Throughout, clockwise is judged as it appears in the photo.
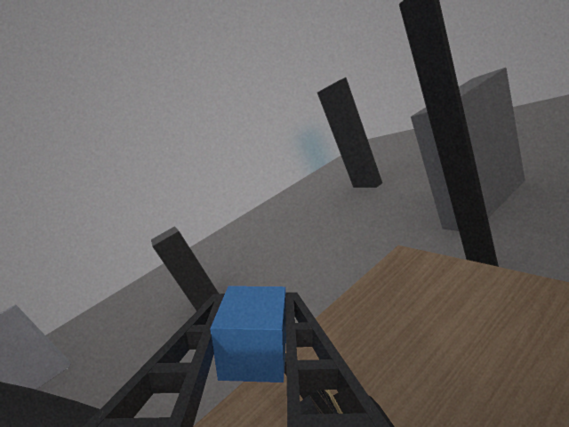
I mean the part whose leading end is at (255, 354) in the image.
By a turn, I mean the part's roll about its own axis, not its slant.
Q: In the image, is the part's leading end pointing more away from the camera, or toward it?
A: Away
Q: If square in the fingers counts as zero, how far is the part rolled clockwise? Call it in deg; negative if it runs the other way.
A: 3.3
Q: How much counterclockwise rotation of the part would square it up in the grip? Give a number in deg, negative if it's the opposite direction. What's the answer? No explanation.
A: 3.3
